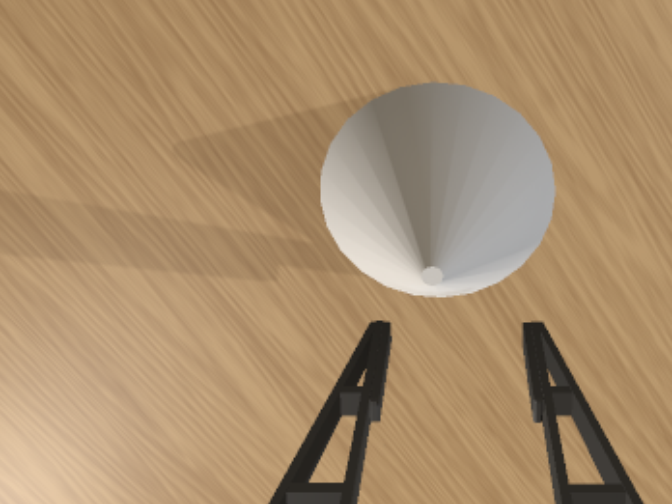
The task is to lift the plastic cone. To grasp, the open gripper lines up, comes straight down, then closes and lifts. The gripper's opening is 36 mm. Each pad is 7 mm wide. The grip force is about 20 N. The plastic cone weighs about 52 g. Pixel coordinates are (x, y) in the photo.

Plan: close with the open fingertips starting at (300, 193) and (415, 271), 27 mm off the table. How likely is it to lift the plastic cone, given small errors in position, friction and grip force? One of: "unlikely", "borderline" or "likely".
unlikely
